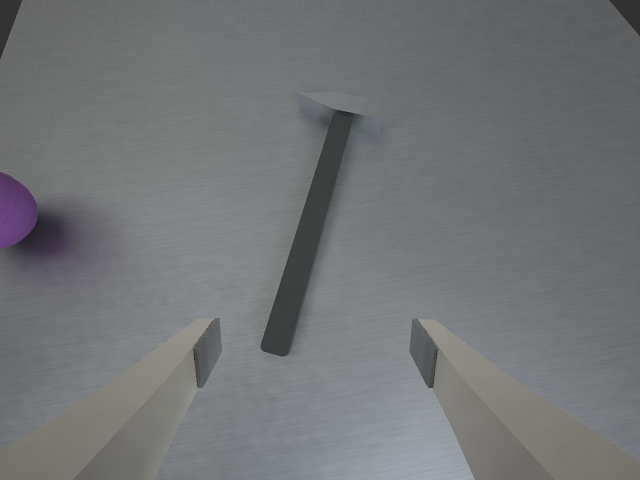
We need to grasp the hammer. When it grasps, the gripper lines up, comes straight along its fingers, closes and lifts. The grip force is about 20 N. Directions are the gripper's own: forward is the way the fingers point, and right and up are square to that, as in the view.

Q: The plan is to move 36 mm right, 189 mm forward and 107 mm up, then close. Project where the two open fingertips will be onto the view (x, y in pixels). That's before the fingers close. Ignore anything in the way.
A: (318, 119) and (393, 120)

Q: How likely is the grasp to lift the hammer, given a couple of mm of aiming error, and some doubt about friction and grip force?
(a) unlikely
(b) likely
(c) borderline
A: c

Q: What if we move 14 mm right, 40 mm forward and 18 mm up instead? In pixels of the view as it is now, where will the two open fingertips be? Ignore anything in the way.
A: (273, 256) and (415, 257)

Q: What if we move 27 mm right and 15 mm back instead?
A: (289, 360) and (507, 360)

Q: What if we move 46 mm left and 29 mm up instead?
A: (78, 257) and (283, 258)

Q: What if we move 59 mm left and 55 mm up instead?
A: (23, 179) and (243, 181)

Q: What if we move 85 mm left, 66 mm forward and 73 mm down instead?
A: (133, 375) and (240, 375)

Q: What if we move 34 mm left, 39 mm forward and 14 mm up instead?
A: (176, 263) and (319, 264)

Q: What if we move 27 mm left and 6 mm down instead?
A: (148, 348) and (336, 348)

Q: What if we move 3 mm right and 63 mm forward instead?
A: (262, 273) and (380, 274)
